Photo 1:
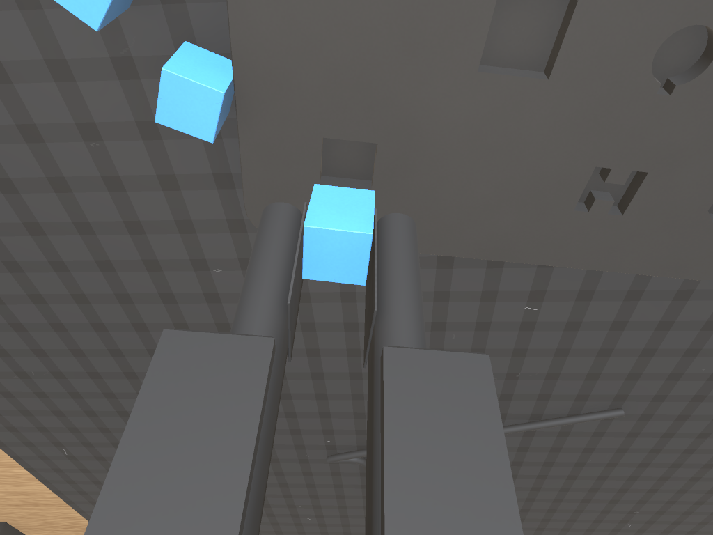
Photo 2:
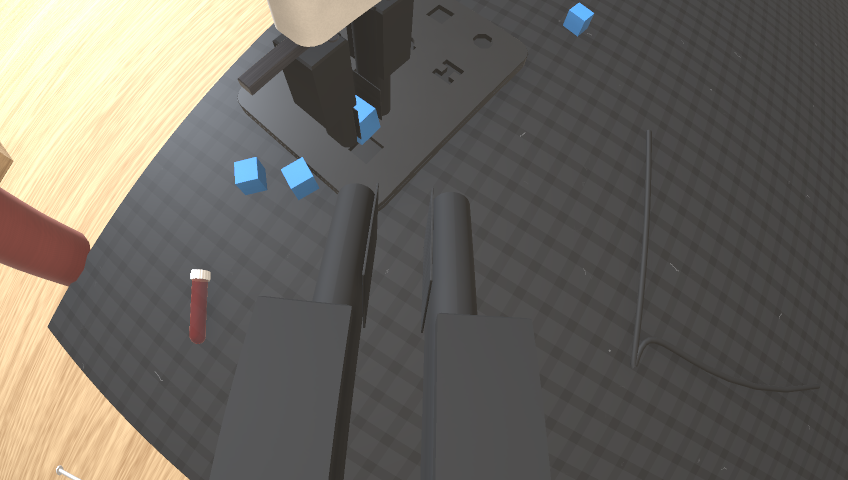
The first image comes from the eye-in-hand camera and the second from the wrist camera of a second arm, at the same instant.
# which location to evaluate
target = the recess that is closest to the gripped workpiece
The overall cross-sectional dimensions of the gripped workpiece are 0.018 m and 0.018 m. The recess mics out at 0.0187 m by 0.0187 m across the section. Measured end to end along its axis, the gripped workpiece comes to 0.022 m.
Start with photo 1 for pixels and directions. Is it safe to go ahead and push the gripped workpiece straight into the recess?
No. Tilt the gripped workpiece's back end 5° to the far side, pivoting on its leading end. Then guide it straight in.
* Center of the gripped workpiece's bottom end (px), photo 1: (342, 212)
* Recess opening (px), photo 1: (347, 164)
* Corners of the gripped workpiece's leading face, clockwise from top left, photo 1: (314, 183), (375, 190), (368, 240), (312, 233)
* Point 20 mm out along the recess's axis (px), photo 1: (344, 198)
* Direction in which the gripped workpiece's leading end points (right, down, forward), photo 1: [0.05, -0.62, 0.78]
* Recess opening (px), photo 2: (366, 148)
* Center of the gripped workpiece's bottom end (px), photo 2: (362, 129)
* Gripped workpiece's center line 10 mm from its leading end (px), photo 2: (359, 121)
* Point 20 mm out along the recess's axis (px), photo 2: (363, 134)
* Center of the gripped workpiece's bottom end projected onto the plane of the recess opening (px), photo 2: (365, 148)
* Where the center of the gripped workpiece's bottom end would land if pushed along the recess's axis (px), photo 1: (347, 164)
